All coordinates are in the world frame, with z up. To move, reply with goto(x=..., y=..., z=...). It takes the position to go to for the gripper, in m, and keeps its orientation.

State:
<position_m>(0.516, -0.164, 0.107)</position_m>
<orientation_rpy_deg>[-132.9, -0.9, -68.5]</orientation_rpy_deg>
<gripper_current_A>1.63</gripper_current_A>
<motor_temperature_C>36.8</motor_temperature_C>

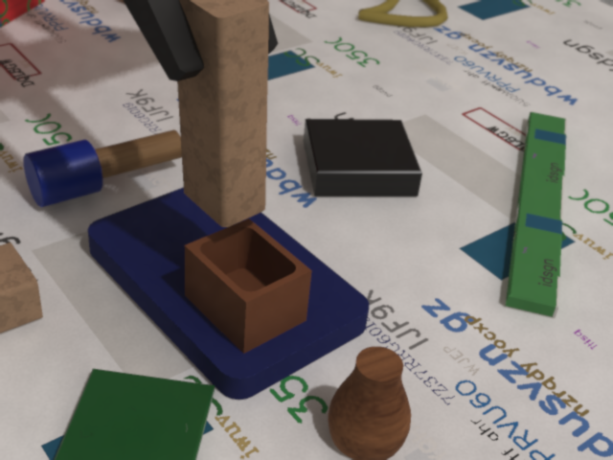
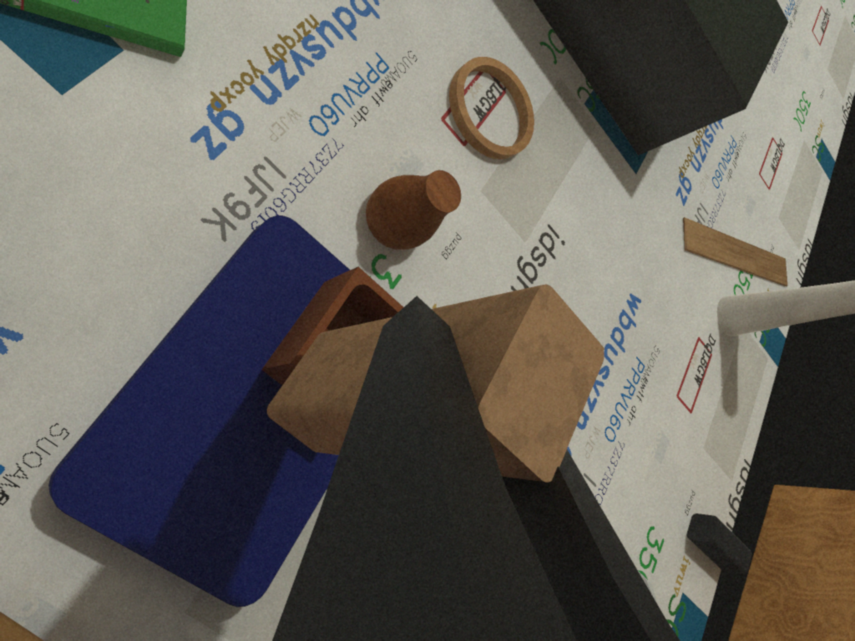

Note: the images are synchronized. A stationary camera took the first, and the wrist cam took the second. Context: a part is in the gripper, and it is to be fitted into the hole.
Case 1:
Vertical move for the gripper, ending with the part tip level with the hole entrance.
goto(x=0.516, y=-0.164, z=0.099)
